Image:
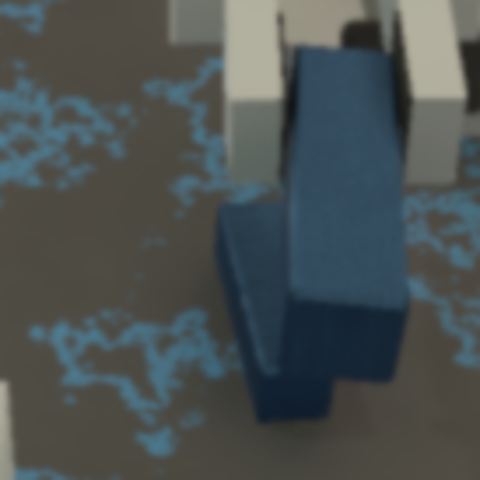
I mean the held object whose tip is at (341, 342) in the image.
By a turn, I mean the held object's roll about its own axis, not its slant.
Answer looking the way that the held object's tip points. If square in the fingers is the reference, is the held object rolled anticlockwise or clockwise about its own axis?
Anticlockwise
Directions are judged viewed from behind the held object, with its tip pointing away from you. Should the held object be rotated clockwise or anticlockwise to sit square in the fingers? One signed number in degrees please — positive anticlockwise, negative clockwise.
-5
